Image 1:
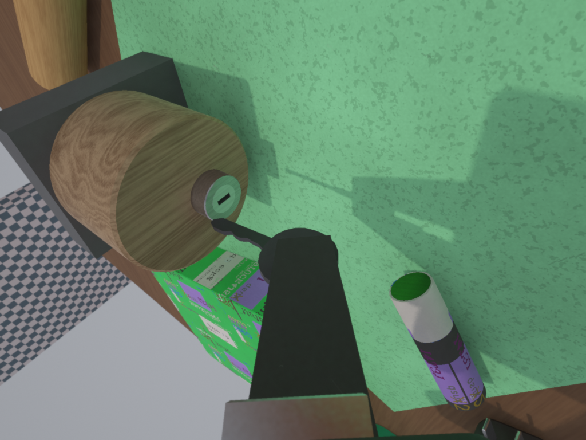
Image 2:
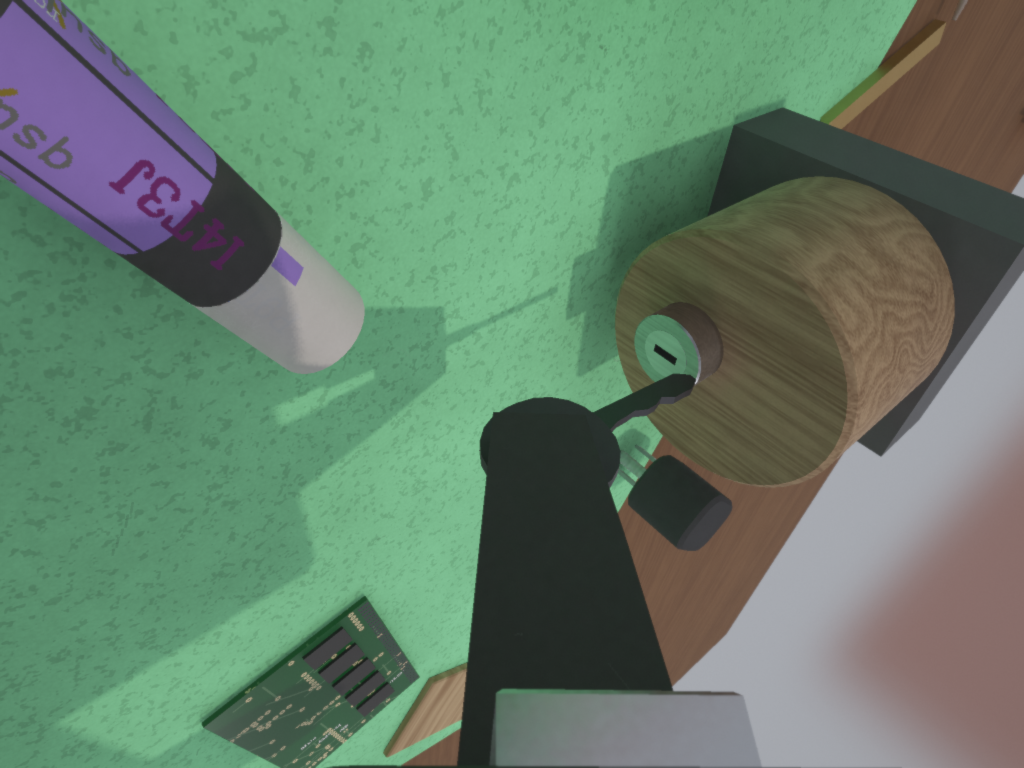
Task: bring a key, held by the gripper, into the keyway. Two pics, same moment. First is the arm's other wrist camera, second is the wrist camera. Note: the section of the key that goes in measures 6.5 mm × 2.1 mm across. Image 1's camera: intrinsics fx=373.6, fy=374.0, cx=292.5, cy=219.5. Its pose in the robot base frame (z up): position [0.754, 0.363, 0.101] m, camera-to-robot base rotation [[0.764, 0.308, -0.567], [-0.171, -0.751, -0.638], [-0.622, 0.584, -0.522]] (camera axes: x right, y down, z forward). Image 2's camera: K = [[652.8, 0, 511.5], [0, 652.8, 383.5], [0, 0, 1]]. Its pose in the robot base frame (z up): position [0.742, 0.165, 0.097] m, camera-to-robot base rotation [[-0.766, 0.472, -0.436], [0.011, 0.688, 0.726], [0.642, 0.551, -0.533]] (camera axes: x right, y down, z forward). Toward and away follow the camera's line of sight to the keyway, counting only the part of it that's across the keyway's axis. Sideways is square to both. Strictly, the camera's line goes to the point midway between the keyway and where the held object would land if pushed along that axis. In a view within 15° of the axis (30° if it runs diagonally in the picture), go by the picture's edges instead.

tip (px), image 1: (212,222)
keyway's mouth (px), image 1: (224,199)
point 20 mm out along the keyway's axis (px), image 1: (258,216)
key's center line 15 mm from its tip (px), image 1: (241,234)
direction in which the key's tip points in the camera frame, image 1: [-0.84, -0.31, 0.45]
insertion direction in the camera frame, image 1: [-0.78, -0.37, 0.51]
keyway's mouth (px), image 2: (665,354)
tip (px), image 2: (692,380)
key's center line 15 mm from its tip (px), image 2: (643,404)
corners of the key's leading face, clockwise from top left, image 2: (690,374), (696,379), (694,386), (688,381)
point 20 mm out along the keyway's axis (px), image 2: (608,388)
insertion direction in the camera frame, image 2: [0.76, -0.41, 0.50]
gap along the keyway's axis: 4.4 mm
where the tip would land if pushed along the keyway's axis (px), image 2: (704,372)
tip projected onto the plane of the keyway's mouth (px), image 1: (205,218)
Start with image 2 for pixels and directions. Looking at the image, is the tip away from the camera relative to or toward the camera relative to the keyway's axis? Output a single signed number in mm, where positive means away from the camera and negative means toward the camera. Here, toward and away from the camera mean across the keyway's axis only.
-7.5
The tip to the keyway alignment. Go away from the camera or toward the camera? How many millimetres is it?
7.5 mm away
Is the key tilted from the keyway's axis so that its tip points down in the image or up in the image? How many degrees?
5.1° down
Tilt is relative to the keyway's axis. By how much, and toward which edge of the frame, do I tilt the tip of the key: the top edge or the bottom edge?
5.1° toward the top edge
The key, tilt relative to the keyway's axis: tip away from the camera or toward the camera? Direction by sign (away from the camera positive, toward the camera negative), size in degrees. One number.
-2.9
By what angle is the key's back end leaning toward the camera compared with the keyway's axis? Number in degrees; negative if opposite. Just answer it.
-2.9
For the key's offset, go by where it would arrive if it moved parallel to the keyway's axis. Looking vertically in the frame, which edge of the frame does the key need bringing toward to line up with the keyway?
The top edge
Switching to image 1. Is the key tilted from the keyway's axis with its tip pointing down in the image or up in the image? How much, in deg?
4.9° down
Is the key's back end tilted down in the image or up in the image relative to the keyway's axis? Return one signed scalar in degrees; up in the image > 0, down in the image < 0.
4.9
